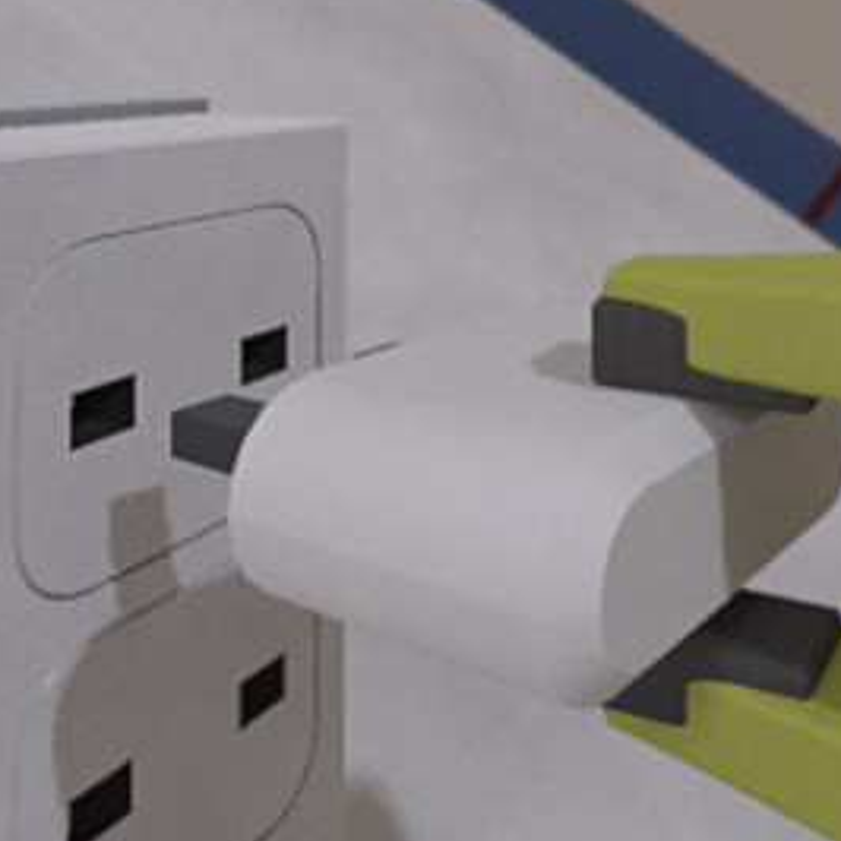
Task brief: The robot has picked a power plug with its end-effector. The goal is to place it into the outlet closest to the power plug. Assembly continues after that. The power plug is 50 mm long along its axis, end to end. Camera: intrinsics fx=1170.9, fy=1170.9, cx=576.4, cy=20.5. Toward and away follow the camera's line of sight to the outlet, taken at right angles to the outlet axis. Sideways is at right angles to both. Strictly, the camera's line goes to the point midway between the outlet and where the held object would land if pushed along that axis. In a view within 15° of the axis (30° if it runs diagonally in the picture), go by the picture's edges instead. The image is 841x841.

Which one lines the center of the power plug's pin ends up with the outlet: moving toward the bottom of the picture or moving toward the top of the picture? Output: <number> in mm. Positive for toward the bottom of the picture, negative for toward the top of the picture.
1

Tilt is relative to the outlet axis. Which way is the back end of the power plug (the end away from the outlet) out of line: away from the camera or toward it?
Toward it

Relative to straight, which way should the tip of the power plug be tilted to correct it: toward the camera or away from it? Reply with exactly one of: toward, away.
toward

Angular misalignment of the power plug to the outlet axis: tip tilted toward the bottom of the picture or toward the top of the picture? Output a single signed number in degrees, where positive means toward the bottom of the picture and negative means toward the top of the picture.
-2

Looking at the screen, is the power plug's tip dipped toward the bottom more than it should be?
No

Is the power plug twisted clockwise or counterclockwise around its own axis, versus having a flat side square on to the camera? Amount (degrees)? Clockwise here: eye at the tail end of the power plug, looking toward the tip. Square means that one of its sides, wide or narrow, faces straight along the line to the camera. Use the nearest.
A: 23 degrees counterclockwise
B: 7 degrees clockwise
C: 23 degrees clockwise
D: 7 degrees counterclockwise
A

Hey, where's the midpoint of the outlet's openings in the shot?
[190, 380]

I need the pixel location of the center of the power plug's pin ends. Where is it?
[290, 393]

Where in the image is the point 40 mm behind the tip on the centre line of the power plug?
[638, 474]

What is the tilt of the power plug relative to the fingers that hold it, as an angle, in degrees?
9 degrees

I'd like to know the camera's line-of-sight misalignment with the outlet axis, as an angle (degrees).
47 degrees

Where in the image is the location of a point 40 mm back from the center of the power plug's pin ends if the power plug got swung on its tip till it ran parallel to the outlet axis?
[668, 460]

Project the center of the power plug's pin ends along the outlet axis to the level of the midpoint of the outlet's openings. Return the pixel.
[193, 375]
